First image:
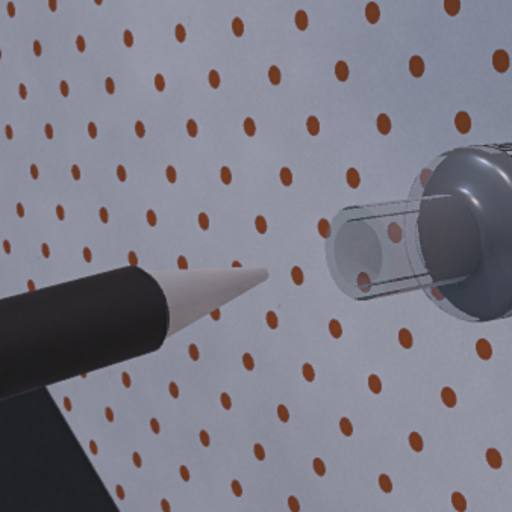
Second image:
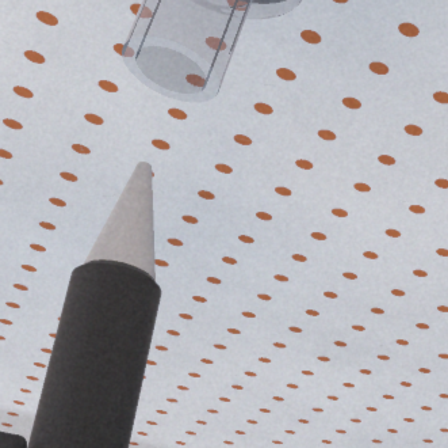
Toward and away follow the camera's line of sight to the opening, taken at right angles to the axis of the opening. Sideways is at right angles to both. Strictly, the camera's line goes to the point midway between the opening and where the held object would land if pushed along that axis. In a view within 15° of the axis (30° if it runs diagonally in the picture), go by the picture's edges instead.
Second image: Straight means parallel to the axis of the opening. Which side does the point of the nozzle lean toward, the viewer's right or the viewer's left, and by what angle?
The viewer's left, 6.4°
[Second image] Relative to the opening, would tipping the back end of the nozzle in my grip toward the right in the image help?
No
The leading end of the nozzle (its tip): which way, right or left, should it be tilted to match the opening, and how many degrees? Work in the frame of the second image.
Right, 6.4°
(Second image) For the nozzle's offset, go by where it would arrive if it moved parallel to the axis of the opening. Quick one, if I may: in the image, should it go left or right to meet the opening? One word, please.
left
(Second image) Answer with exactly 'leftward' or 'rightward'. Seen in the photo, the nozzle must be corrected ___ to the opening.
leftward
